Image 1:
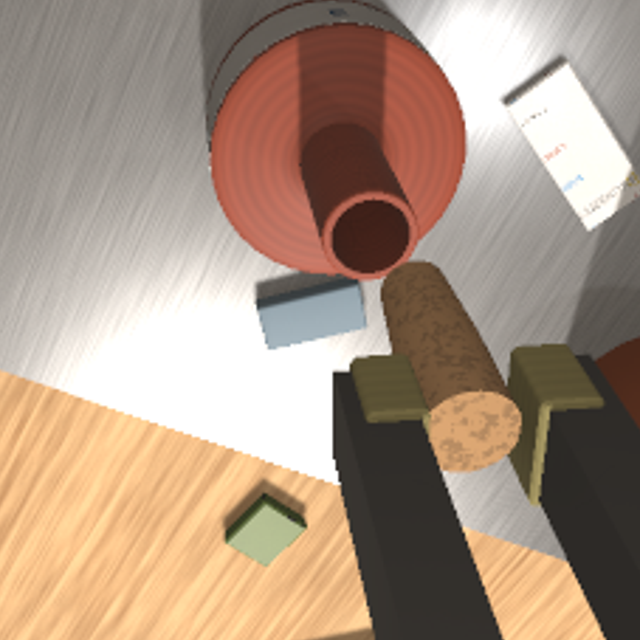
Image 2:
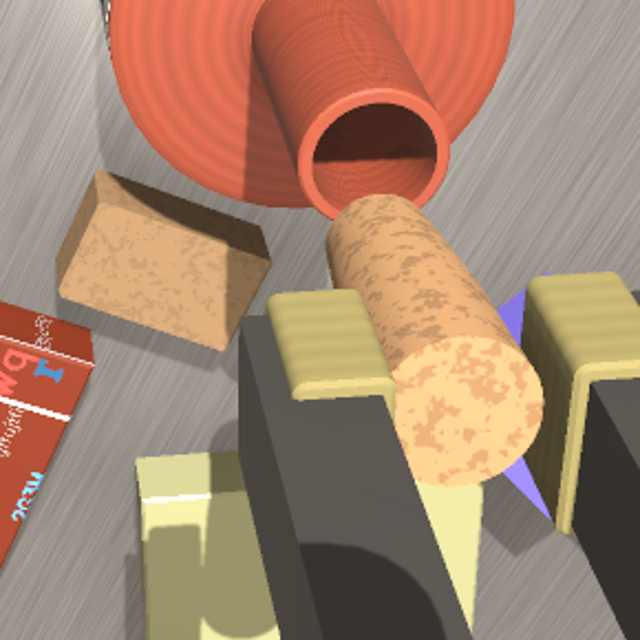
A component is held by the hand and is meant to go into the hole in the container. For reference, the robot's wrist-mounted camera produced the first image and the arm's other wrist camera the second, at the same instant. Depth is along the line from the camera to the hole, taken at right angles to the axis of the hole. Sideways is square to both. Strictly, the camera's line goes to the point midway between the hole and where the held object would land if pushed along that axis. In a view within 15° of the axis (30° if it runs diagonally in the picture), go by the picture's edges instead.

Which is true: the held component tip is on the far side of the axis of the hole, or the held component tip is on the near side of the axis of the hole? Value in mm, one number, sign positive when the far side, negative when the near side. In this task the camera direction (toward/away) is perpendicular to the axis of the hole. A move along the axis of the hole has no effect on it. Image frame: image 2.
-2

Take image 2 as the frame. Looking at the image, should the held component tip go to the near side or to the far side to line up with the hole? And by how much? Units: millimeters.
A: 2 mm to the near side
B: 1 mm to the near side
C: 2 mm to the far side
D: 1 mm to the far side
C

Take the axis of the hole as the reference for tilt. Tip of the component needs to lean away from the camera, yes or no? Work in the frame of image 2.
No

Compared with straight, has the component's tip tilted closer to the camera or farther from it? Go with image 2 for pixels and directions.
Farther from the camera.

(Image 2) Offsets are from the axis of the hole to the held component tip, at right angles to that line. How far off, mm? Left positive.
3 mm

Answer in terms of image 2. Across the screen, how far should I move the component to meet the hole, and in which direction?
3 mm to the right
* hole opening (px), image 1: (370, 237)
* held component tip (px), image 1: (413, 289)
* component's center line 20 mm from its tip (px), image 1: (438, 352)
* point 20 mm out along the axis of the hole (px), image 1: (388, 281)
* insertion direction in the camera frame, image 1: [-0.06, -0.53, 0.85]
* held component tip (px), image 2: (378, 243)
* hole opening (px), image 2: (374, 161)
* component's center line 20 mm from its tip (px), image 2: (413, 317)
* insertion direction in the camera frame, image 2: [-0.06, -0.52, 0.85]
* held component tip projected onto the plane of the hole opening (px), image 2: (342, 158)
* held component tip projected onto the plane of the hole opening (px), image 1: (391, 239)

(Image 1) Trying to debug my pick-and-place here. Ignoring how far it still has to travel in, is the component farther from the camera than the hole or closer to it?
Farther

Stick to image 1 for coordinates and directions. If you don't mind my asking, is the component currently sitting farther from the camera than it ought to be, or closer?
farther
